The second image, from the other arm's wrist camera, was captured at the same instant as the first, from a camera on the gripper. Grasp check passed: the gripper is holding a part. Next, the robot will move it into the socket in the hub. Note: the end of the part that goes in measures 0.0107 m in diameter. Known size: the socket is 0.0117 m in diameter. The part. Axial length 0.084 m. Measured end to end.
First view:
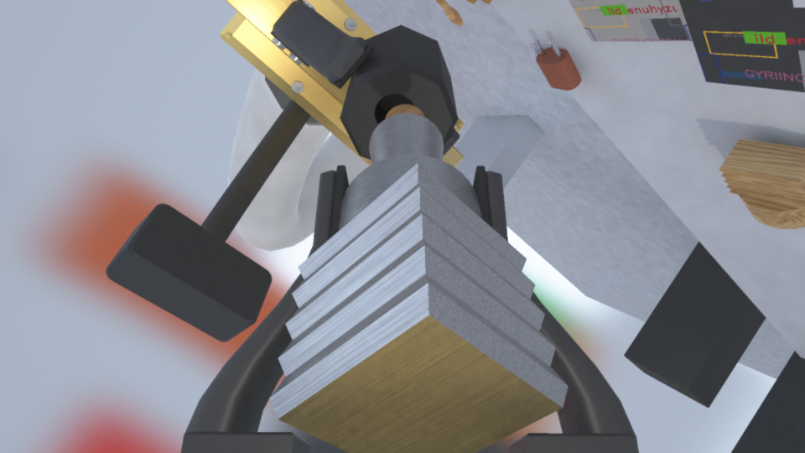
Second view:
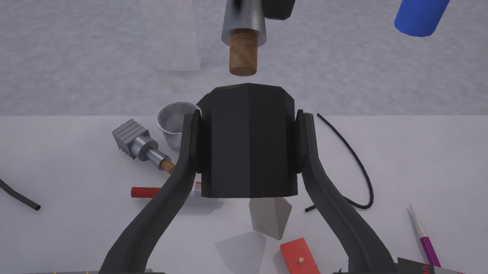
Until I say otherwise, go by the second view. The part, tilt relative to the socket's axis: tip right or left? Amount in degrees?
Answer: Left, 3°
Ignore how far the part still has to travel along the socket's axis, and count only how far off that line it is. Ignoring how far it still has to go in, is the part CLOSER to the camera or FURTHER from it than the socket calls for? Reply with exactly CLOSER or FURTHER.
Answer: FURTHER
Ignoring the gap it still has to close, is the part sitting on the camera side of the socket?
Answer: No
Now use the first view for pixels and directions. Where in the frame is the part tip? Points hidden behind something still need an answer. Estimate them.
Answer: [405, 122]
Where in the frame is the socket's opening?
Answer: [395, 113]
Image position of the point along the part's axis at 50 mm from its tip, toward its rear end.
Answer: [411, 246]
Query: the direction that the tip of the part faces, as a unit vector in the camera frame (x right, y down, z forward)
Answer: [-0.03, -0.61, 0.79]
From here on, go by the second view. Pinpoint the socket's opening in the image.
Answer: [242, 96]
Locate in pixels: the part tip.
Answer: [242, 71]
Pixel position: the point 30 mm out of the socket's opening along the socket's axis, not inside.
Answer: [241, 20]
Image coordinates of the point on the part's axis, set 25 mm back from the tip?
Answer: [244, 11]
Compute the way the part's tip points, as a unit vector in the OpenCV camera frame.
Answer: [-0.03, 0.99, -0.15]
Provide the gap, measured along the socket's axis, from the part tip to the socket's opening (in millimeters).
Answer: 10.8 mm
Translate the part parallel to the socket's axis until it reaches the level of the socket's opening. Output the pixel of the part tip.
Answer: [243, 99]
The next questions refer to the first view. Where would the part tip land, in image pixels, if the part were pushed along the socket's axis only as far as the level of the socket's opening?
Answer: [405, 106]
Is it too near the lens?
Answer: Yes
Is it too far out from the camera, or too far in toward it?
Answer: Too far in toward the camera, 2.4 mm.
